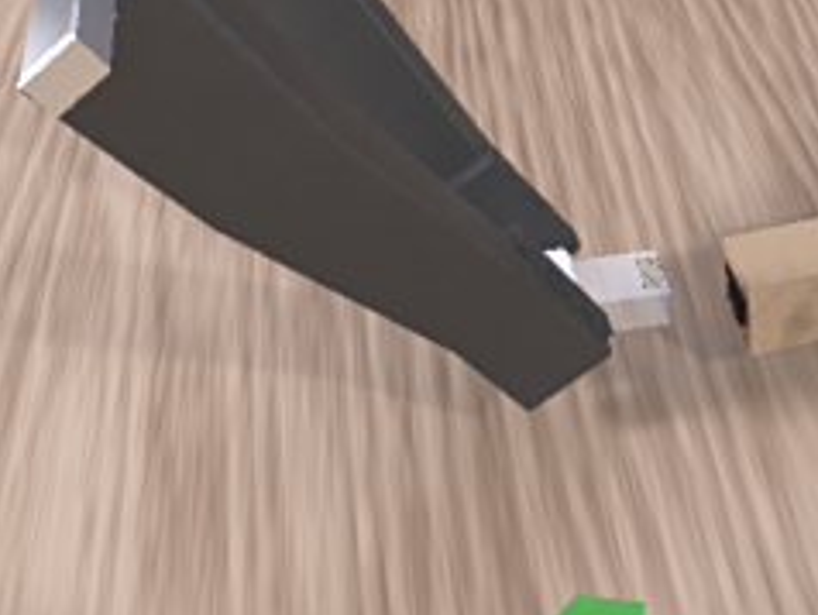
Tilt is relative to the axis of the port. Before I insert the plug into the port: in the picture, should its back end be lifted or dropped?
Dropped
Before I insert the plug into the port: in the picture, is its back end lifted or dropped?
Lifted
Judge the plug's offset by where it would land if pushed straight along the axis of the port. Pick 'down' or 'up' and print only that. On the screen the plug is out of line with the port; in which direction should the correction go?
down
